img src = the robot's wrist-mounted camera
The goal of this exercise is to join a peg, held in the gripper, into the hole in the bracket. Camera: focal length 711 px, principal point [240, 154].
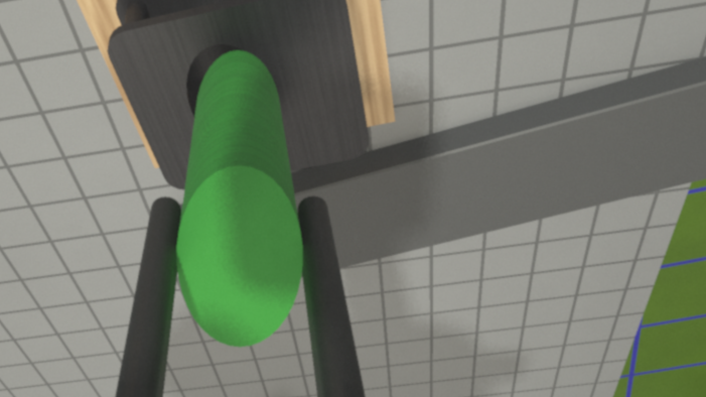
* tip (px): [238, 120]
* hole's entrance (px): [232, 102]
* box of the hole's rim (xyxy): [186, 44, 277, 153]
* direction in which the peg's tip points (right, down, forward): [-0.01, -0.42, 0.91]
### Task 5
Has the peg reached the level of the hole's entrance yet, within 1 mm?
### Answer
no
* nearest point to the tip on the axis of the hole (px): [233, 127]
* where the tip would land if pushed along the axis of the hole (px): [237, 94]
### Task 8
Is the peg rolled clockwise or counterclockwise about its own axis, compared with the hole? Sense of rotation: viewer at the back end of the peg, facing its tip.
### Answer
clockwise
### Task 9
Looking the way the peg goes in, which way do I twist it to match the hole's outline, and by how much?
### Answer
Counterclockwise, 14°
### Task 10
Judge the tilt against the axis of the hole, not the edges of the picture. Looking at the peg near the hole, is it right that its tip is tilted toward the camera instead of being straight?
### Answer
No
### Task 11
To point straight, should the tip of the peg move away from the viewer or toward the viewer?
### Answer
toward
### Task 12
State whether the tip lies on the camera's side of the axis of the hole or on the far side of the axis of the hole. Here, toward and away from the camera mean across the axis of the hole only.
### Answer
camera's side
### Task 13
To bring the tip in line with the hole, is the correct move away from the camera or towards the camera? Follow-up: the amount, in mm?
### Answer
away, 2.4 mm
